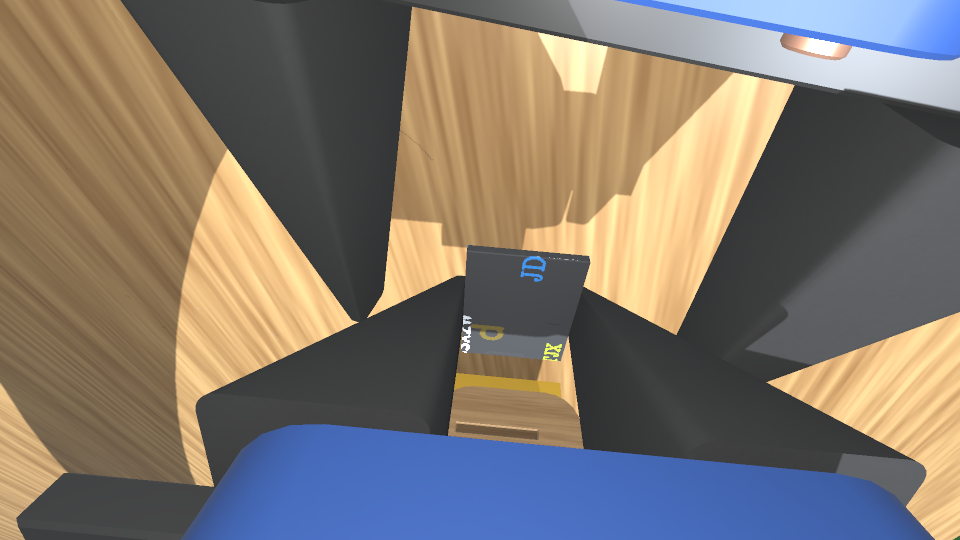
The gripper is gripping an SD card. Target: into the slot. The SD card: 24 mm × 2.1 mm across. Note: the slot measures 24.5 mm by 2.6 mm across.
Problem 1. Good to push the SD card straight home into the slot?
Yes. It's lined up and straight, so push it straight in.
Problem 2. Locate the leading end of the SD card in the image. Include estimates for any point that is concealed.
(510, 353)
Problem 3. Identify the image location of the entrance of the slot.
(496, 430)
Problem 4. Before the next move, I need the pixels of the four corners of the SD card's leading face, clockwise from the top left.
(462, 345), (559, 354), (560, 361), (461, 352)
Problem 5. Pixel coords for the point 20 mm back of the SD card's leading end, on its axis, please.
(521, 296)
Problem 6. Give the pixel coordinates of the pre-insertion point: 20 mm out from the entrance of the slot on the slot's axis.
(503, 394)
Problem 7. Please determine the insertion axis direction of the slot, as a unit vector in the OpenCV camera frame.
[-0.06, 0.73, 0.68]
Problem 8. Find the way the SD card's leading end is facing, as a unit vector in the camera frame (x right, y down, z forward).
[-0.06, 0.74, 0.67]
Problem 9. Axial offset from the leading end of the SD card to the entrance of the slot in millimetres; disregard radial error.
38 mm
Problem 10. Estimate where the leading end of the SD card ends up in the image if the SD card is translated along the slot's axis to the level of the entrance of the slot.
(496, 430)
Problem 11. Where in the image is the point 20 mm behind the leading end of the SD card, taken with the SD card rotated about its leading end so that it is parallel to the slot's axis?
(521, 296)
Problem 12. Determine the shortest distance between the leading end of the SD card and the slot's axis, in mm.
0 mm
